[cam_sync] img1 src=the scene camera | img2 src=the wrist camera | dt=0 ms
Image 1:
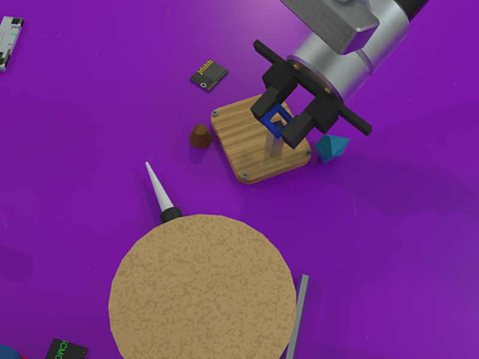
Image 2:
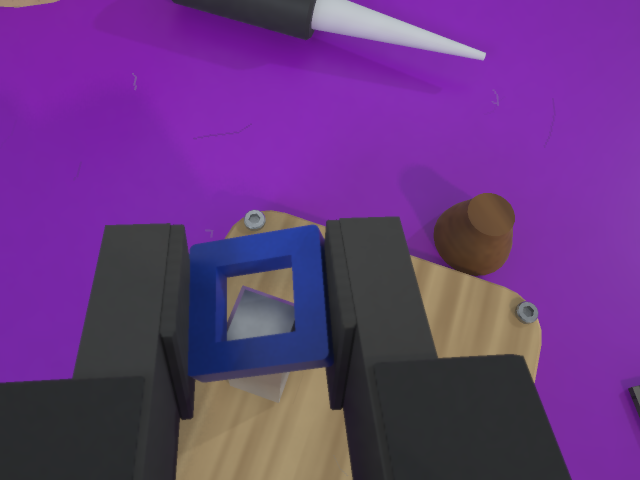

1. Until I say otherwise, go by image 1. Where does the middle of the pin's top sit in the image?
(277, 126)
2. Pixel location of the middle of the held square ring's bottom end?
(277, 122)
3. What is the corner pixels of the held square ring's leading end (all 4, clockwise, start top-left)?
(259, 120), (277, 104), (295, 123), (277, 139)
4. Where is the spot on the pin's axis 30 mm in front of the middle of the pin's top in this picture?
(281, 105)
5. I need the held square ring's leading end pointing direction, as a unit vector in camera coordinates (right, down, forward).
[-0.22, 0.23, 0.95]
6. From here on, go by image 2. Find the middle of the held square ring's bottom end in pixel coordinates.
(263, 307)
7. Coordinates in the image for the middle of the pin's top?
(261, 325)
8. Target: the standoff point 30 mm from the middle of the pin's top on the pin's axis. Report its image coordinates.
(258, 259)
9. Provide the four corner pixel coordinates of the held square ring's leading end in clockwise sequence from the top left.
(201, 256), (324, 236), (335, 366), (198, 383)
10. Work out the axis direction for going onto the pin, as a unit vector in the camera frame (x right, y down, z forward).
[-0.08, 0.40, 0.91]
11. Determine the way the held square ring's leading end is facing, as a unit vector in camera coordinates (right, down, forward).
[0.22, 0.42, 0.88]
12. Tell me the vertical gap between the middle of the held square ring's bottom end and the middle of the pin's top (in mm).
7 mm
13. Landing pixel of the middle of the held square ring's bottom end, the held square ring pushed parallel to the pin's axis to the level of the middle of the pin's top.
(264, 319)
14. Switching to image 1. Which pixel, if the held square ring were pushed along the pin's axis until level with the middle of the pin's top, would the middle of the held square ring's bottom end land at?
(276, 126)
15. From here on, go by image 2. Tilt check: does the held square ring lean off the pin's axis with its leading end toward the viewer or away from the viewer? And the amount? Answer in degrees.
toward, 3°
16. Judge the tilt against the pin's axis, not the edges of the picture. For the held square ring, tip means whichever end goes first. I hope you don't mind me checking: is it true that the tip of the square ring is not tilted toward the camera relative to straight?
No
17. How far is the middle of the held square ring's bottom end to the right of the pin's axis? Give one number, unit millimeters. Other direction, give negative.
0
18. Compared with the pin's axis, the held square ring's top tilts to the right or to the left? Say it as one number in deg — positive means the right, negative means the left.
-17
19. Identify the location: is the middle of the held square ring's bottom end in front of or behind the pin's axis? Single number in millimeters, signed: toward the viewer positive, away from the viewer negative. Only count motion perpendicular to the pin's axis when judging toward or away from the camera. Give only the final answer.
-1
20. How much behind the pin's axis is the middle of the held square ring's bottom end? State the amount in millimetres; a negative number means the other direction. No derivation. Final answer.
1
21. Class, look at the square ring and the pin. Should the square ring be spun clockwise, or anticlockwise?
clockwise
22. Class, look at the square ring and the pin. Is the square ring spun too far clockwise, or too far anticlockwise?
anticlockwise
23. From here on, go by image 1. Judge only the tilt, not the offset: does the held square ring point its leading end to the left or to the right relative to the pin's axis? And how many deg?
left, 13°
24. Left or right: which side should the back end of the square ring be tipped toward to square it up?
Left
